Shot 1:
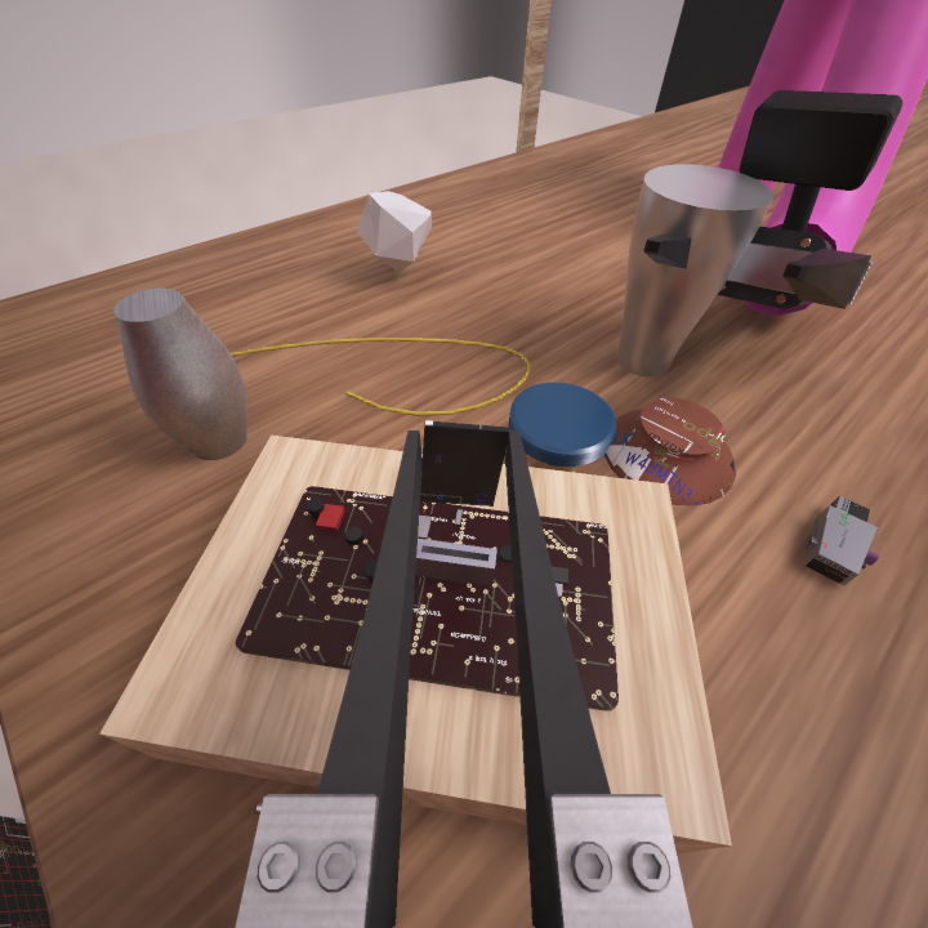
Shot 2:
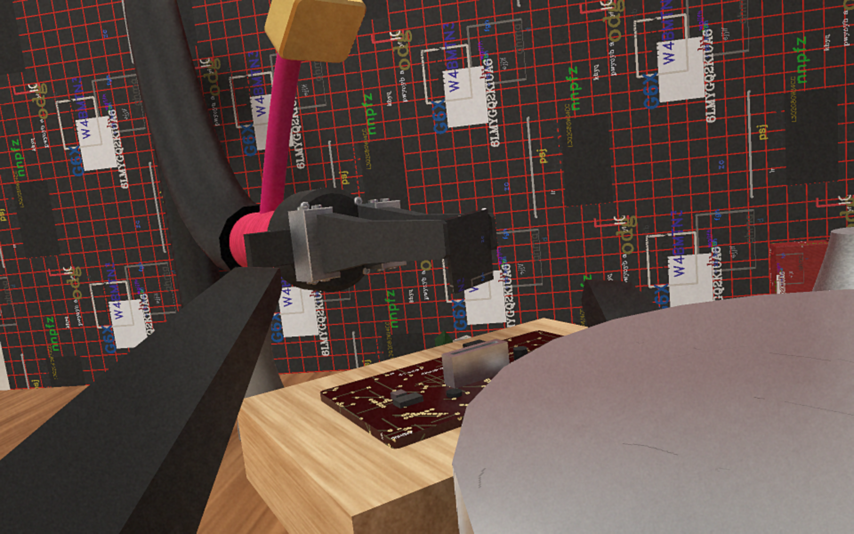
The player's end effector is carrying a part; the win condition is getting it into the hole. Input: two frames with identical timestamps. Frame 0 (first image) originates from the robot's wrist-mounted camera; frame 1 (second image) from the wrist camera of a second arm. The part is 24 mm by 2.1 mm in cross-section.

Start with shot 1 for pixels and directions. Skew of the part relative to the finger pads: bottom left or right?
left
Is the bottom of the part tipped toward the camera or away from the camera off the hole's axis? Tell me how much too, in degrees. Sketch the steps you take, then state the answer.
If it were straight, the part would be seen about 37° from end-on
It's seen about 42° from end-on
Its rear end leans 42 - 37 = 5° away from the camera, so its bottom points toward the camera
Final answer: 5° toward
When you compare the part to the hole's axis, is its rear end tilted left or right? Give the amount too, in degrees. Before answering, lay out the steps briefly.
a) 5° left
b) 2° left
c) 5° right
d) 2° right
Bottom at (456, 502)
30 mm back along its center line: (466, 431)
If it were straight, that would be at (458, 437)
The difference has a component of 8.7 px right
At about 3.56 px/mm, that's 8.7 / 3.56 = 2.4 mm
Its rear end leans asin(2.4 / 30) = 5° that way, so its bottom points left
Final answer: c
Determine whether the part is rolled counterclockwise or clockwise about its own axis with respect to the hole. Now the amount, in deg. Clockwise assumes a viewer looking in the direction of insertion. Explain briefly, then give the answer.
Across its bottom, its midline runs from (419, 499) to (493, 504)
Matched to the hole, that would run from (420, 495) to (492, 508)
So it's rolled about 8° counterclockwise
Final answer: 8° counterclockwise
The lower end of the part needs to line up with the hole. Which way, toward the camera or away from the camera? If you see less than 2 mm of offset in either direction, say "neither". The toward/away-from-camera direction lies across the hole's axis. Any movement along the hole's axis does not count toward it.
toward
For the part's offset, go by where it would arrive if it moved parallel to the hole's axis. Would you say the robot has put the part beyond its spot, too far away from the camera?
Yes
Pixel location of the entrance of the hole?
(455, 553)
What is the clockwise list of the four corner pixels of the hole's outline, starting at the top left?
(422, 545), (489, 554), (488, 561), (421, 551)
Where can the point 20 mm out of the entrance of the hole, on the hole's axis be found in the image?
(455, 522)
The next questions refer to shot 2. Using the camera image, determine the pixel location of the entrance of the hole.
(474, 347)
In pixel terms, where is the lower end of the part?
(472, 286)
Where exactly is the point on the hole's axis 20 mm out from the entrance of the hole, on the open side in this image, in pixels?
(470, 303)
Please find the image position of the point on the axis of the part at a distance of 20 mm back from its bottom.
(468, 241)
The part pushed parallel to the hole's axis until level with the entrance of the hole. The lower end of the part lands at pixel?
(478, 348)
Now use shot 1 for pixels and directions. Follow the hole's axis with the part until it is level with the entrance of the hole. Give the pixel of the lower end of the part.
(455, 547)
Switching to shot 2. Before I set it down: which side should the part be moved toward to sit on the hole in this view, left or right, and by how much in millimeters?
Left, 1.6 millimeters
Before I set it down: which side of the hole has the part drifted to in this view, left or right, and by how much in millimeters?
Right, 1.6 millimeters
